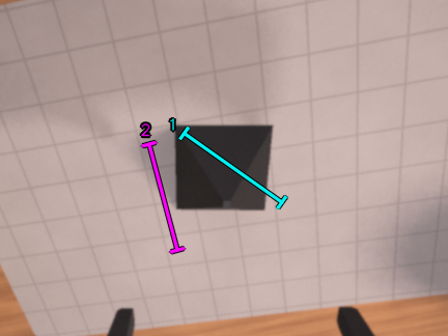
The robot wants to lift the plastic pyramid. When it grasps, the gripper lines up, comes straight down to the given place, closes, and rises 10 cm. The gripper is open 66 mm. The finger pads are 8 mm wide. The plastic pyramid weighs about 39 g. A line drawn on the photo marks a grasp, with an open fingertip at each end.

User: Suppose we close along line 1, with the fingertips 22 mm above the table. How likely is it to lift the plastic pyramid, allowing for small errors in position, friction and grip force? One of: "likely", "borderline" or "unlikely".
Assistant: unlikely
